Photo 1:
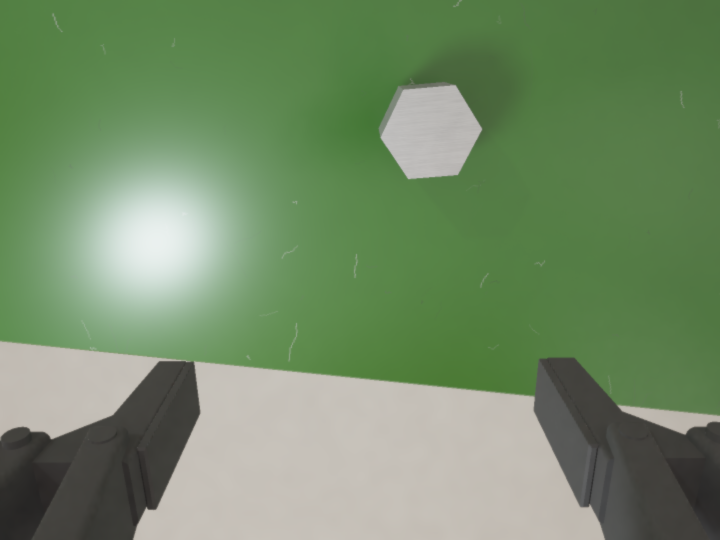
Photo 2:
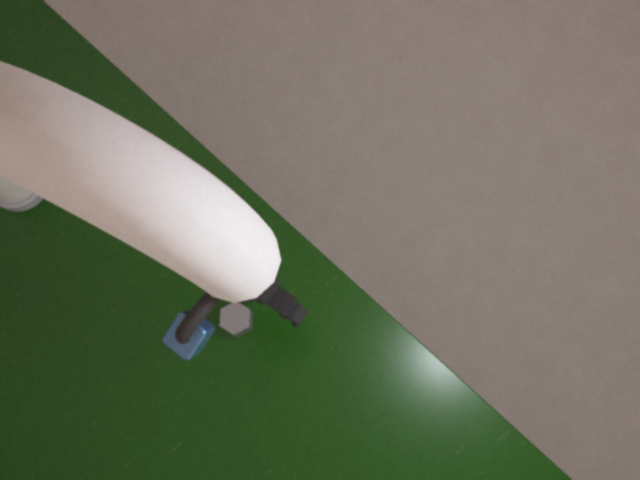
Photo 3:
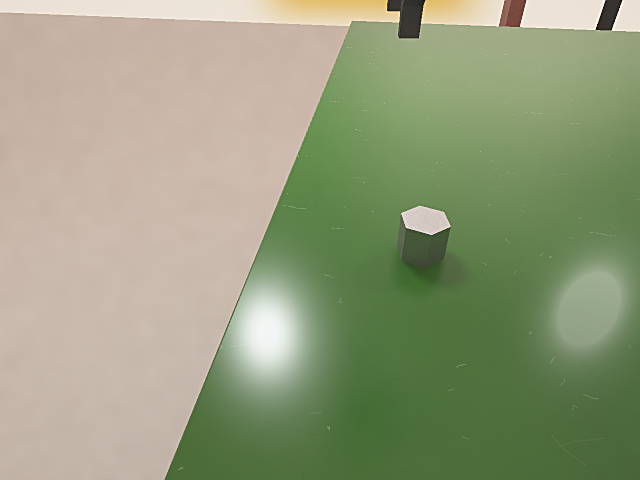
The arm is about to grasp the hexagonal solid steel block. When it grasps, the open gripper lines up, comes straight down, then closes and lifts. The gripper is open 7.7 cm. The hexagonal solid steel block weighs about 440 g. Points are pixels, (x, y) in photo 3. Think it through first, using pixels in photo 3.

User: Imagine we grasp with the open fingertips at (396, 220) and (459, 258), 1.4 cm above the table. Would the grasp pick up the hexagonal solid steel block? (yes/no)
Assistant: Way in: clear.
The fingers overlap it by 2.4 cm from their tips.
Width at the pads: 4.2 cm
Once gripped, the pads press on it head-on.
Weight: about 440 g
Center of mass: (422, 236), 0.6 cm horizontally from the middle of where it's gripped
The pads can hold that.
Answer: yes
